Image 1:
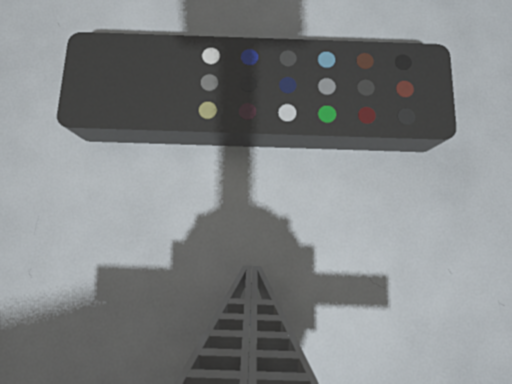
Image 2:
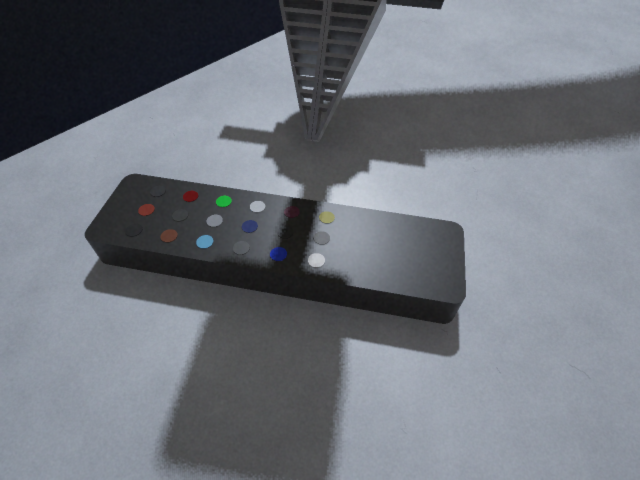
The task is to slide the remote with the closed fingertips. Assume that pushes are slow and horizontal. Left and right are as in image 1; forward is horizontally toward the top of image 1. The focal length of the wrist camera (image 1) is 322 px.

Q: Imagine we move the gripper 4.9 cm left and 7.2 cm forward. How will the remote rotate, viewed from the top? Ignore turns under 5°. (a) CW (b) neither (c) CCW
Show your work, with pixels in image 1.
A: The push goes from [251, 273] to [139, 101].
In image 1, it goes mostly up.
The center of mass is at [258, 94].
The push's line passes left of the center of mass.
Pushing up, left of the center of mass, turns it clockwise.
Answer: a
